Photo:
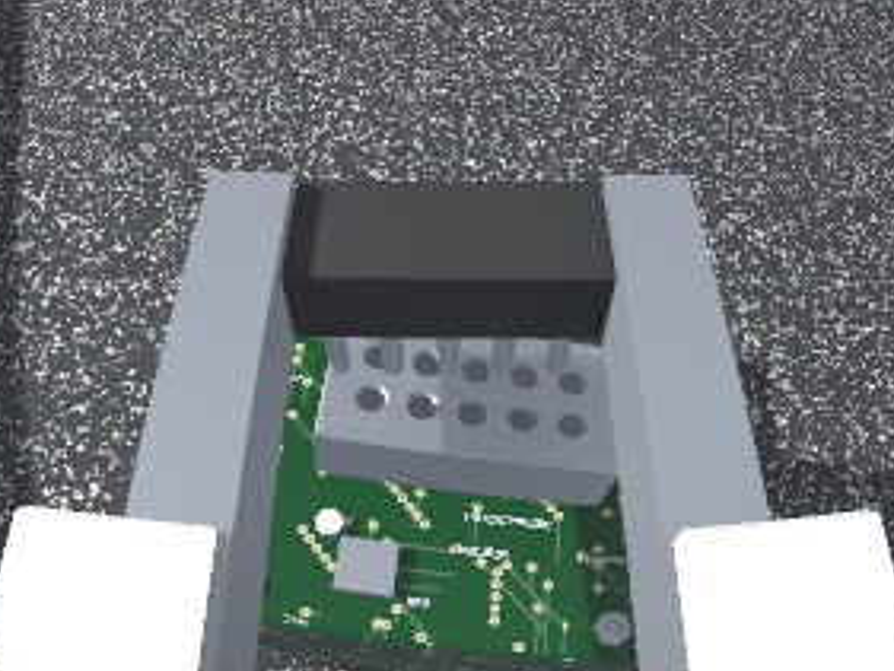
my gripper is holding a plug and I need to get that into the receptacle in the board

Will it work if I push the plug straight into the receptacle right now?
No. Tilt the plug's top 7° right, pivoting on its lower end. Roll it 5° clockwise, as seen from its top. Move the plug 6 mm right. Then guide it straight in.
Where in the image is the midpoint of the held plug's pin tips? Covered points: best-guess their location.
(448, 344)
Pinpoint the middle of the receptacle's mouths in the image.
(474, 390)
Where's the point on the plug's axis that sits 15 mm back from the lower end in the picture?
(448, 282)
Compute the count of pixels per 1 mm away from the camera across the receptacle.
5.3
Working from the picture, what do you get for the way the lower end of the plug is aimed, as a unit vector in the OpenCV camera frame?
[-0.01, 0.73, 0.68]
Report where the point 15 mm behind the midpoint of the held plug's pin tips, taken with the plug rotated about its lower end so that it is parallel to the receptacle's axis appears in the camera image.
(460, 286)
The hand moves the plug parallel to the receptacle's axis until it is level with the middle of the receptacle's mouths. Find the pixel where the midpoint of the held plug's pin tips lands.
(440, 380)
